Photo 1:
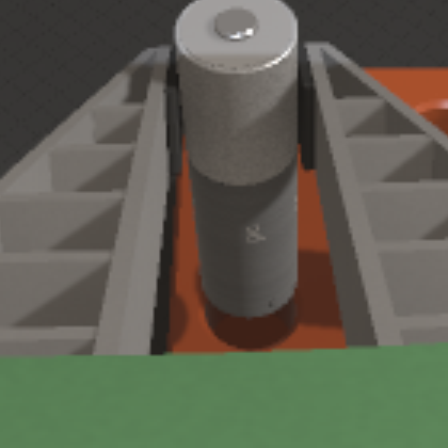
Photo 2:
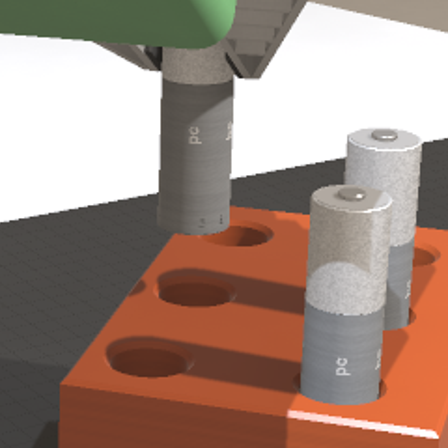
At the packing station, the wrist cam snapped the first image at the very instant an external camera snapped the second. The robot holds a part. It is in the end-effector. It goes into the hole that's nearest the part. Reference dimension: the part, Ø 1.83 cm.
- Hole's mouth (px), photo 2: x=195, y=291
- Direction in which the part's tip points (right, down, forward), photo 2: [0.01, 0.95, 0.32]

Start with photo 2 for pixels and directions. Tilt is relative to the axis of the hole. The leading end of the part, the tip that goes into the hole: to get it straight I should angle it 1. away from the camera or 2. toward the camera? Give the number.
1

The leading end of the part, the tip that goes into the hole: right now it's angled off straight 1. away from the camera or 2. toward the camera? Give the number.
2
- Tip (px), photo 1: x=249, y=278
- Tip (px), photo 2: x=193, y=225
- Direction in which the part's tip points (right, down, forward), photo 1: [-0.02, 0.69, 0.72]
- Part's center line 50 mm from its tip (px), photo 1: x=239, y=98
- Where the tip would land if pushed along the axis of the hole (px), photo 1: x=251, y=331
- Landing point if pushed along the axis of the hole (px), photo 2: x=190, y=299
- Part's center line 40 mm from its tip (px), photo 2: x=198, y=74
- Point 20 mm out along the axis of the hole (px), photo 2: x=197, y=220

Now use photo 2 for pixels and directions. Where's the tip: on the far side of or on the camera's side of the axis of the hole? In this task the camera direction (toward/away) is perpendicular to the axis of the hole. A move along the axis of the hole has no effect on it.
Camera's side

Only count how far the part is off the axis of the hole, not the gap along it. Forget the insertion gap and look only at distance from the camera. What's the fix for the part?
Move it away from the camera.
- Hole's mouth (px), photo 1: x=250, y=306
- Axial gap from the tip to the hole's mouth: 2.07 cm

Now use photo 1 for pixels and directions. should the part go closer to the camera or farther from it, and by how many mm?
farther from the camera, 6.0 mm

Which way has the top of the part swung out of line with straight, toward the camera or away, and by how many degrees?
Away from the camera, 2.1°

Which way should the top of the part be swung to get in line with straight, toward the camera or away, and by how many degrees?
Toward the camera, 2.1°
